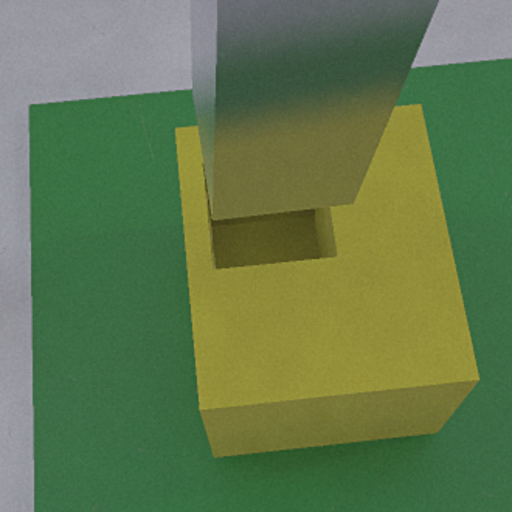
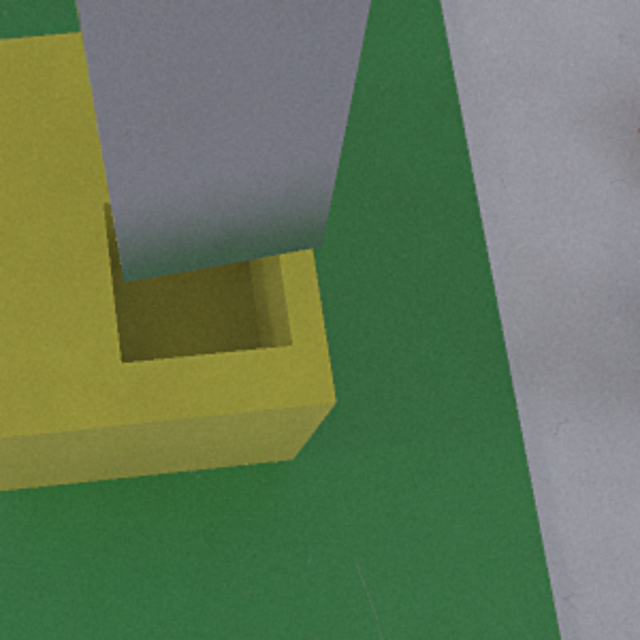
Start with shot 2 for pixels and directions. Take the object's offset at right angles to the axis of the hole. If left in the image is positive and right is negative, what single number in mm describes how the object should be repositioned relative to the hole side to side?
-1 mm
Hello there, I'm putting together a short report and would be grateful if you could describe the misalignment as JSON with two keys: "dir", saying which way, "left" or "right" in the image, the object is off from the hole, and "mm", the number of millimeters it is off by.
{"dir": "left", "mm": 1}
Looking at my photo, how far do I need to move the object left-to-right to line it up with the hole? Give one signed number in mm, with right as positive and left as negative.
+1 mm
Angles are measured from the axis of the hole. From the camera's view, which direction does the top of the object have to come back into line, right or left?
Right
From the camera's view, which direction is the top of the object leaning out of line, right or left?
Left
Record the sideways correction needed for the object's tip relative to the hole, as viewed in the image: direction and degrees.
Left, 5.6°
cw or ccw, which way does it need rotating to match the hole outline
cw
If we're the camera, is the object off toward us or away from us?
away from us
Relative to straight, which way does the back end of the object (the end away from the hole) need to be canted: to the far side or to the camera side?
Camera side
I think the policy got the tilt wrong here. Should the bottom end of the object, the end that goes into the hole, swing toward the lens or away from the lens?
away
